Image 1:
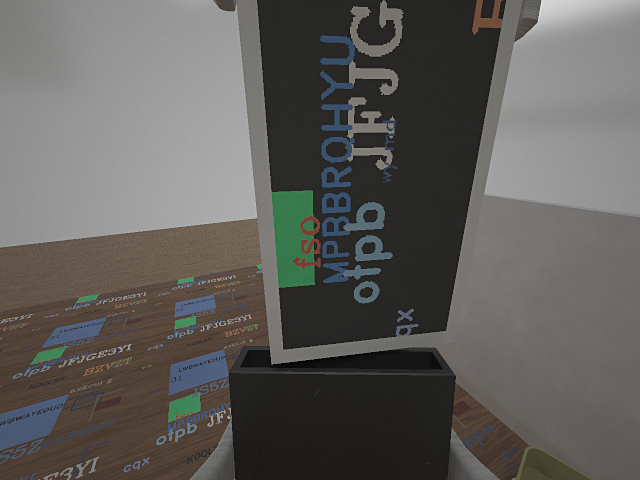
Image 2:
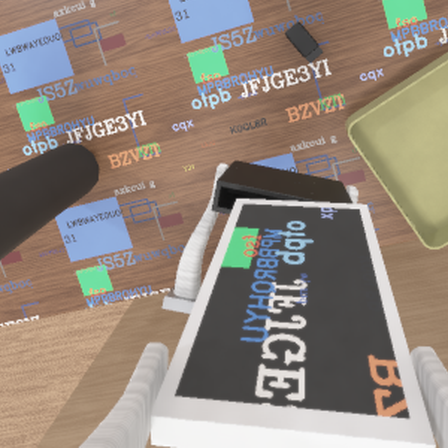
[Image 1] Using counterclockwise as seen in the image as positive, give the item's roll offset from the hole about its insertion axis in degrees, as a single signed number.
10
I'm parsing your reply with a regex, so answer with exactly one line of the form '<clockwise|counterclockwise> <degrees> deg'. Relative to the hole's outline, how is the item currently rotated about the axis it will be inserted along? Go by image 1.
counterclockwise 10 deg
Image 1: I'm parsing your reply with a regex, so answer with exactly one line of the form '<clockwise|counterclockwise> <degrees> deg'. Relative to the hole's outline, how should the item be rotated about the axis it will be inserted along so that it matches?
clockwise 10 deg
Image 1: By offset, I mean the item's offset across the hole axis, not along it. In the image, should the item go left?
Yes
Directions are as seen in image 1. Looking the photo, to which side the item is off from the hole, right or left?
Right
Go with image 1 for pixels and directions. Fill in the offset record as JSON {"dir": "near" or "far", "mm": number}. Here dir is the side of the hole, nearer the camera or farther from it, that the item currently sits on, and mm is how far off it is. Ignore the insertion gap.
{"dir": "far", "mm": 3.7}
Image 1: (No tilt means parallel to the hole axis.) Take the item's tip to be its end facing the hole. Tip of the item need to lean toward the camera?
Yes
